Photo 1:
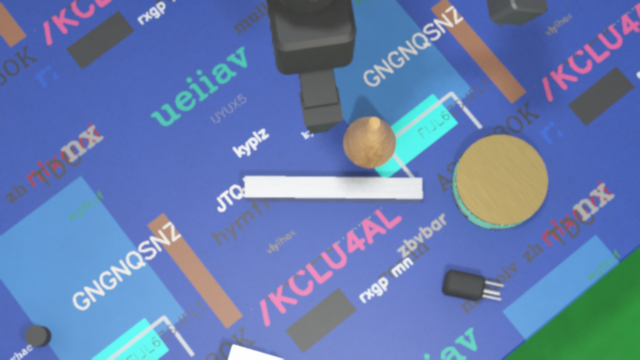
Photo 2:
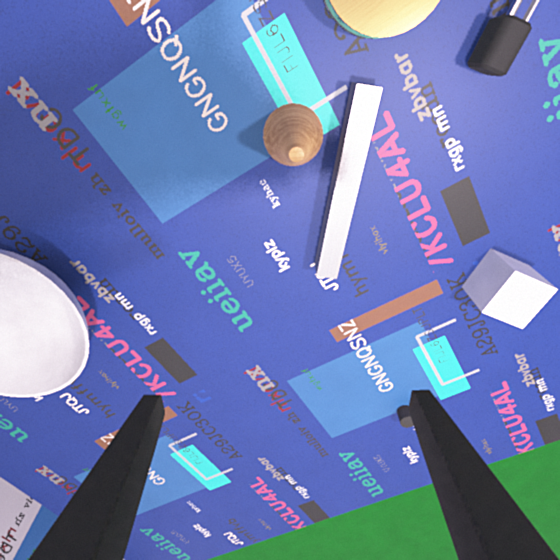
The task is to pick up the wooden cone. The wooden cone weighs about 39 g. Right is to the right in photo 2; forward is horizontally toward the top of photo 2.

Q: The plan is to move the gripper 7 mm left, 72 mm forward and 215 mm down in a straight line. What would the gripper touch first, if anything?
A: Nothing
